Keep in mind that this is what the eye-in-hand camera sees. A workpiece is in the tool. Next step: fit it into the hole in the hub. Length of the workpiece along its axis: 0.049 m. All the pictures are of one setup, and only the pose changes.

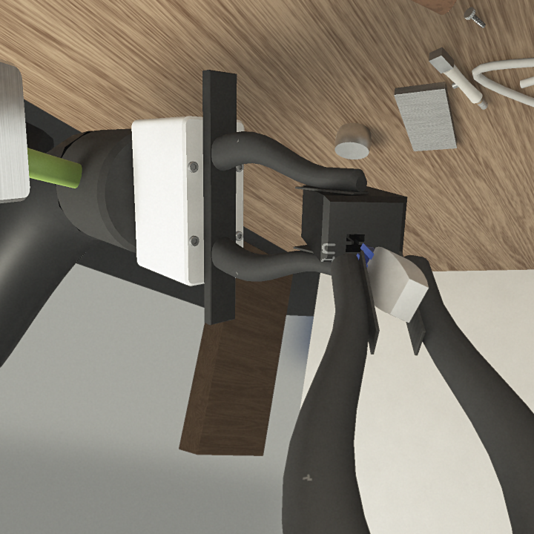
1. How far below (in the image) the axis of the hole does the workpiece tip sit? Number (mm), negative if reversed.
1
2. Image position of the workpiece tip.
(366, 254)
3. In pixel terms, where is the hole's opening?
(355, 243)
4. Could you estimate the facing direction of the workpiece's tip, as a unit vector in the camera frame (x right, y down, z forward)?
[-0.01, -0.23, 0.97]

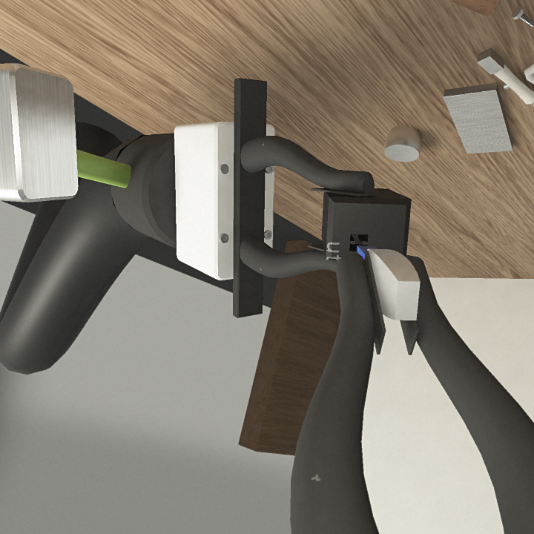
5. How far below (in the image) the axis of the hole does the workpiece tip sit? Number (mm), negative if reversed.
0
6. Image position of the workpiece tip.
(365, 254)
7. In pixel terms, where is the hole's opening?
(358, 242)
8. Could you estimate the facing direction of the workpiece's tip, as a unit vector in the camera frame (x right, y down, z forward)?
[-0.01, -0.23, 0.97]

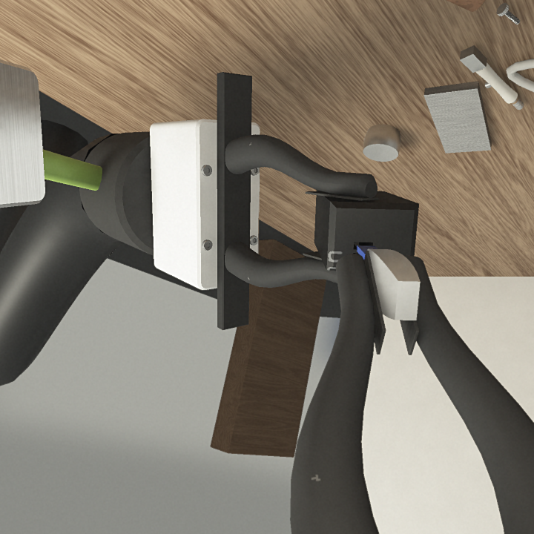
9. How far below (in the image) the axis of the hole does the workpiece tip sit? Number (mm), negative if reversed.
0
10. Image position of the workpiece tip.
(365, 254)
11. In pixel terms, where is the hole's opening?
(362, 251)
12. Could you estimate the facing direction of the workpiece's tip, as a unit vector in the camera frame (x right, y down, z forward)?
[-0.01, -0.23, 0.97]

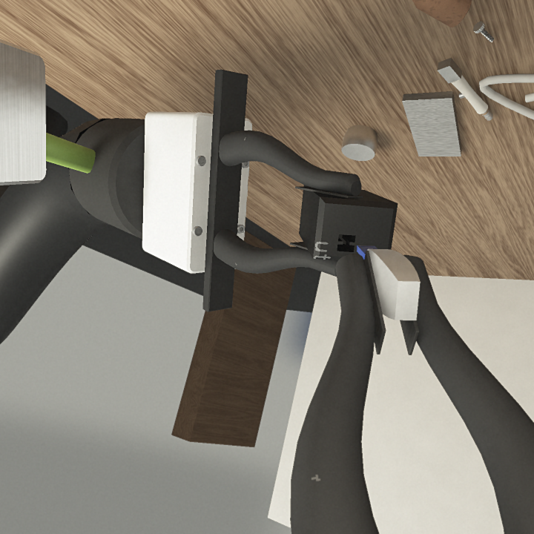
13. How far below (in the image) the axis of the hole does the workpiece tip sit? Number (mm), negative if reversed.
-1
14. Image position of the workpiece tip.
(365, 254)
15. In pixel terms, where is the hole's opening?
(346, 243)
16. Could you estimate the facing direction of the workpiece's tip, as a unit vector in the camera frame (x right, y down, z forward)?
[-0.01, -0.23, 0.97]

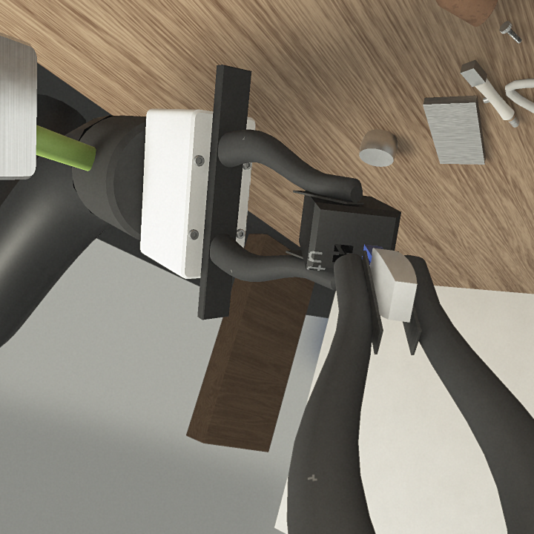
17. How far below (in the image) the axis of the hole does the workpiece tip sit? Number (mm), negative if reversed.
-2
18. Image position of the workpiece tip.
(371, 253)
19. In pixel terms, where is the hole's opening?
(342, 254)
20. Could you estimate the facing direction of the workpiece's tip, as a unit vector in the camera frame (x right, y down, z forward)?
[0.05, -0.24, 0.97]

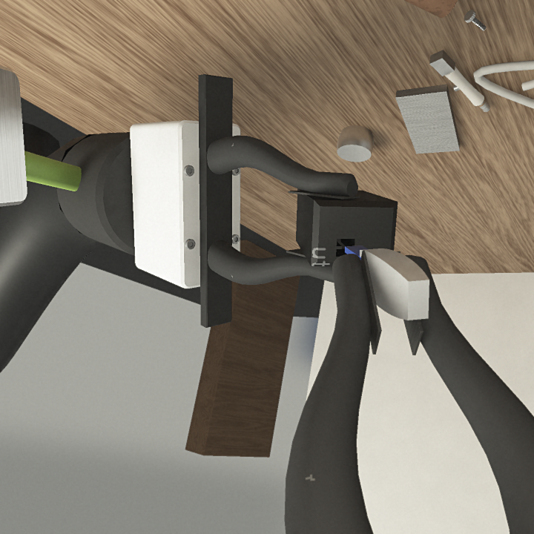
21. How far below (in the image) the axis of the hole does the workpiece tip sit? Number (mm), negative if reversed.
0
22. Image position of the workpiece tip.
(353, 254)
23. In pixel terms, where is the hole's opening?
(345, 247)
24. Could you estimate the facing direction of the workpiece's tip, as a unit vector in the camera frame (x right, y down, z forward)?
[-0.13, -0.23, 0.96]

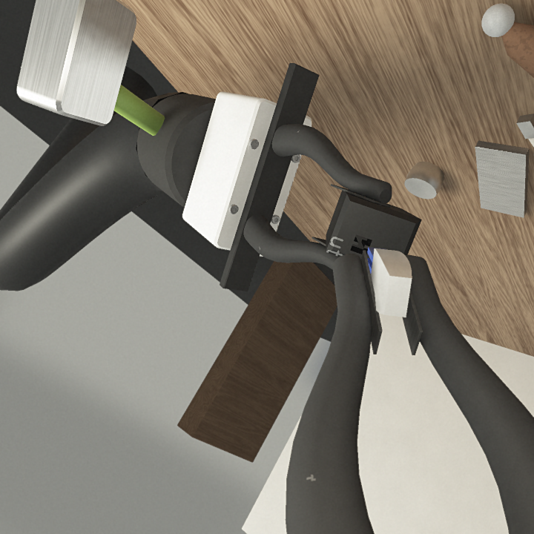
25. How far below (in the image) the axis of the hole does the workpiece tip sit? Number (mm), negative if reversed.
0
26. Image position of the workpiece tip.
(375, 256)
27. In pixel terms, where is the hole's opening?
(361, 245)
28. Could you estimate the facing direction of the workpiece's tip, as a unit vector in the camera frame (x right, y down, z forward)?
[0.10, -0.20, 0.97]

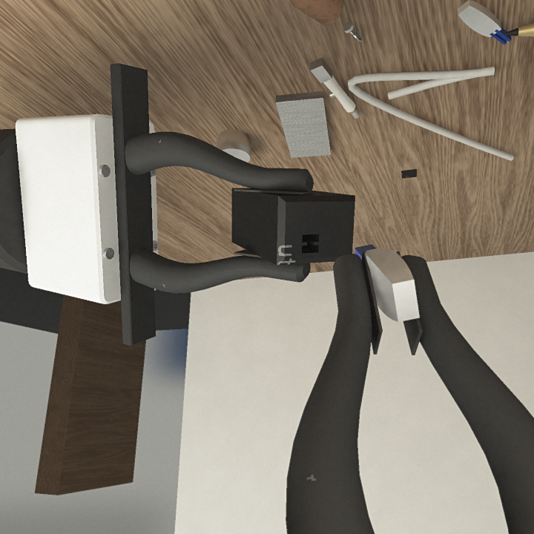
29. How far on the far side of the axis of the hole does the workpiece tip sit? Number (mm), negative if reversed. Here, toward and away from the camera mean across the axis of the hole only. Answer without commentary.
12
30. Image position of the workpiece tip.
(364, 254)
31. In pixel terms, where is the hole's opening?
(310, 243)
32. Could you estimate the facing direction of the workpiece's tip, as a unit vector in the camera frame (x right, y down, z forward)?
[-0.01, -0.23, 0.97]
